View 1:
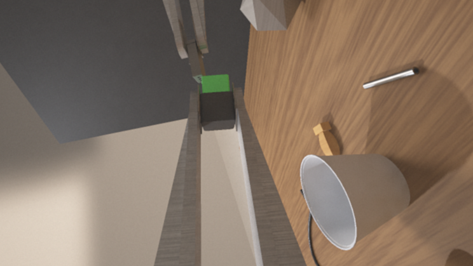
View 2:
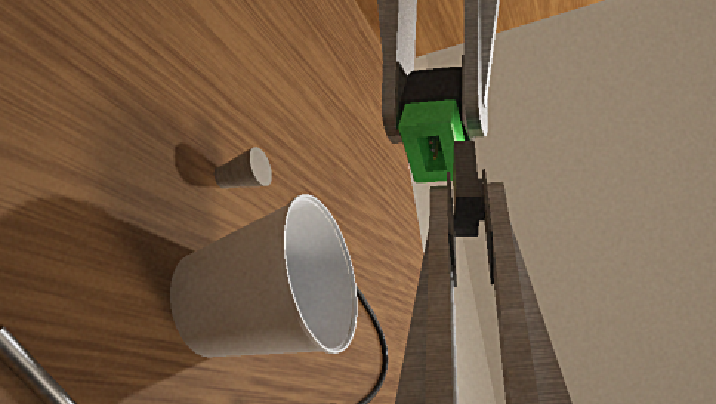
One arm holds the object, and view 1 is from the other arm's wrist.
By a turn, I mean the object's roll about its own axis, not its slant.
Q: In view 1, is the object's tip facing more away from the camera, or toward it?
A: Toward

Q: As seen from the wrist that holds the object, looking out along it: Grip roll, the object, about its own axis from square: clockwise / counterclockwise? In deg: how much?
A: Clockwise, 6°
